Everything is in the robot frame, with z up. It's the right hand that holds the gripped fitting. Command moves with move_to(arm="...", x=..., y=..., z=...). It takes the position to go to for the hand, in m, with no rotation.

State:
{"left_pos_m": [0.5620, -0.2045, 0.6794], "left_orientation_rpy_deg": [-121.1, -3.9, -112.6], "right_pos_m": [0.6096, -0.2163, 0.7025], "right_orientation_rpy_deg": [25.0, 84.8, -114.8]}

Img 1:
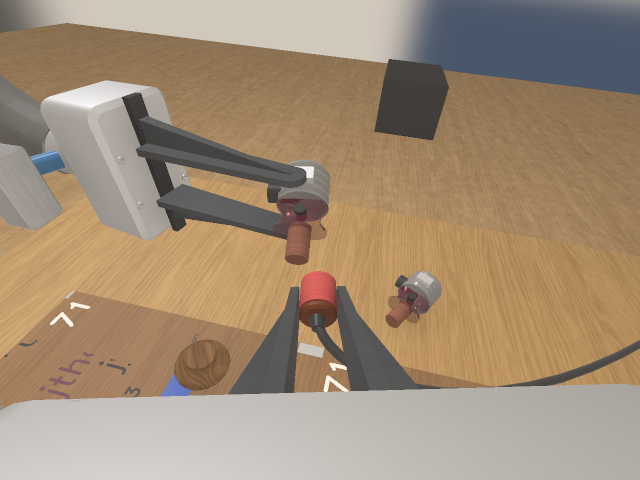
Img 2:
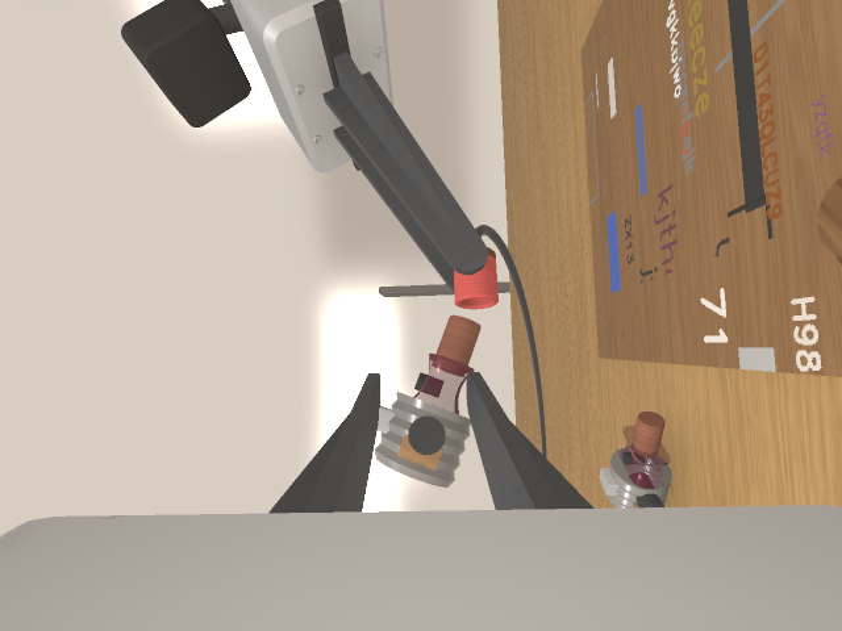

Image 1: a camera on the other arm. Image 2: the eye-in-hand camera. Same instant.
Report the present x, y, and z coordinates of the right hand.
[0.6096, -0.2163, 0.7025]
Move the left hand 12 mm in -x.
move_to(arm="left", x=0.5500, y=-0.2045, z=0.6794)
